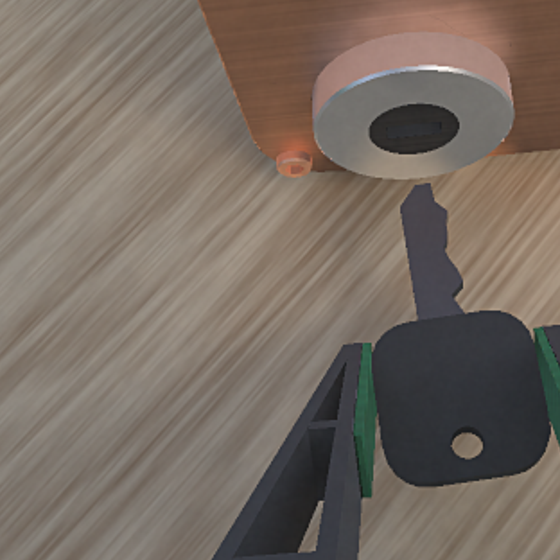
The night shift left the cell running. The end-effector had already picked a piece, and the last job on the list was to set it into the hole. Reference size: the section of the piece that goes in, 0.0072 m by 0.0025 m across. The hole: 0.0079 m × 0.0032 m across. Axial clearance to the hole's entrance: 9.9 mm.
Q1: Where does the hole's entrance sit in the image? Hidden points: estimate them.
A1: [413, 130]
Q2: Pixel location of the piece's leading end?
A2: [422, 188]
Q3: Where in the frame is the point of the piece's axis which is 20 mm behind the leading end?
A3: [445, 319]
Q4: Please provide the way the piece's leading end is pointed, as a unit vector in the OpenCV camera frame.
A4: [-0.13, -0.91, 0.39]
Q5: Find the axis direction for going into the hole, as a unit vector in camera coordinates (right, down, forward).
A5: [-0.06, -0.92, 0.38]
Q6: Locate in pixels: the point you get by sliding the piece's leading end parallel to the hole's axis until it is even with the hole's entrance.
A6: [417, 128]
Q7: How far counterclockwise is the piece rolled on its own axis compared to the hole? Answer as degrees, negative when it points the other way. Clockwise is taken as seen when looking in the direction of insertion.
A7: 0.1
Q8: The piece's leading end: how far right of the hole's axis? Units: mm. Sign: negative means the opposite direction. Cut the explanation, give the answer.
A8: 0.5
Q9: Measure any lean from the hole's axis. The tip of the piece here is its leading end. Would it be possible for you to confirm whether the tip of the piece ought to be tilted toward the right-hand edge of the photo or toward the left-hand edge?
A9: It ought to be tilted toward the right-hand edge.
